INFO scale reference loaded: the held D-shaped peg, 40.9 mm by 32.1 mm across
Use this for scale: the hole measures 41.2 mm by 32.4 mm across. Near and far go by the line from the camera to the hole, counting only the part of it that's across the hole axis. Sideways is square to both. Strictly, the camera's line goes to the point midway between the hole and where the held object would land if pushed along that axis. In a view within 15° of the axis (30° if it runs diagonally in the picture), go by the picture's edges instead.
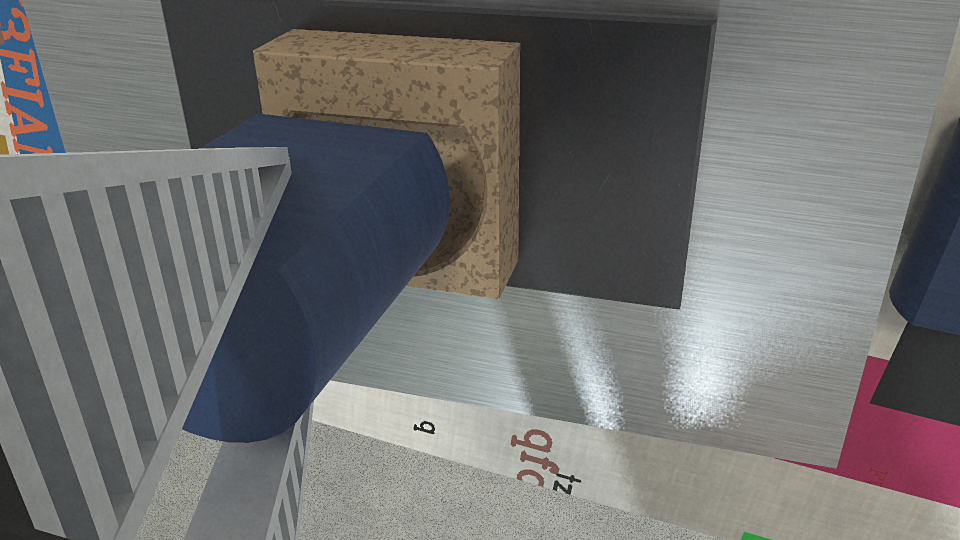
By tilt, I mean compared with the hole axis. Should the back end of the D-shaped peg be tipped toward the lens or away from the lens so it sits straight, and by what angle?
Toward the lens, 2°
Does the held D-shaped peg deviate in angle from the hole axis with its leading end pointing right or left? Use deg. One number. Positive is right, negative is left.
+2
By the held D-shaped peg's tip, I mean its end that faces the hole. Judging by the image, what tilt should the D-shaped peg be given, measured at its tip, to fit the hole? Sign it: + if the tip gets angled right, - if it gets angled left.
-2°
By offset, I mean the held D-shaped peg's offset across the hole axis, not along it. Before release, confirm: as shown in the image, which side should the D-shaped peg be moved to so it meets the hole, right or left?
Right
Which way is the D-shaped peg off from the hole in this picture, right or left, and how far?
Left, 4.2 mm
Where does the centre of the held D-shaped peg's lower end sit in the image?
(346, 183)
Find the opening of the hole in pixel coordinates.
(379, 180)
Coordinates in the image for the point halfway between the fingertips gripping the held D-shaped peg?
(275, 264)
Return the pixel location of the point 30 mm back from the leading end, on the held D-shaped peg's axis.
(256, 260)
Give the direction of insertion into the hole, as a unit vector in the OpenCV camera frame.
[0.27, -0.49, 0.83]
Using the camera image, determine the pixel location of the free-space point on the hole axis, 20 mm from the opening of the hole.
(336, 227)
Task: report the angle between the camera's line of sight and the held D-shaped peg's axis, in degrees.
37 degrees
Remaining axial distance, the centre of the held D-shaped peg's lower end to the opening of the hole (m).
0.0072 m
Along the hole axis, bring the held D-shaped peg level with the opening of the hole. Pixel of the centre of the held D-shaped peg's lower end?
(361, 167)
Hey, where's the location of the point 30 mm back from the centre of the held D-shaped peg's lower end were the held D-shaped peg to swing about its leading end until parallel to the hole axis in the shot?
(266, 261)
